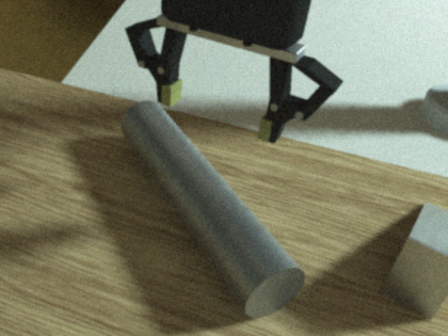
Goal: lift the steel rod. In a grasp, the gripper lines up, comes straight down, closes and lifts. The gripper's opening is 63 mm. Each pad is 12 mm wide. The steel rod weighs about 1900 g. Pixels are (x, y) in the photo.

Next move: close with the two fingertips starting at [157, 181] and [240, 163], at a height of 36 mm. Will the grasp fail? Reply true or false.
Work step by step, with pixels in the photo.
Way in: clear.
The fingers overlap it by 4 mm from their tips.
They meet a corner or a slope.
That's too steep for friction to hold.
Answer: true
